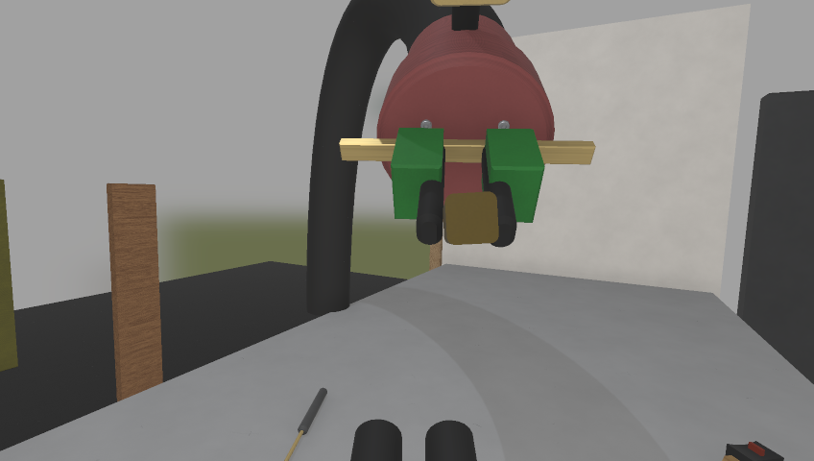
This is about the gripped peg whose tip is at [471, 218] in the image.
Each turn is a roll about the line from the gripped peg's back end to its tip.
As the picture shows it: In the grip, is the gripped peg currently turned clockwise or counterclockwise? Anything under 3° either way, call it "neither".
counterclockwise
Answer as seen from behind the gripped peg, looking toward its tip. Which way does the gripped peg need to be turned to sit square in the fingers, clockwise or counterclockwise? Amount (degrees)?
counterclockwise, 5°
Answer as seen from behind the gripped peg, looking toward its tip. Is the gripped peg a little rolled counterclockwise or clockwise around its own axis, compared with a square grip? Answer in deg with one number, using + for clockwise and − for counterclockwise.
5
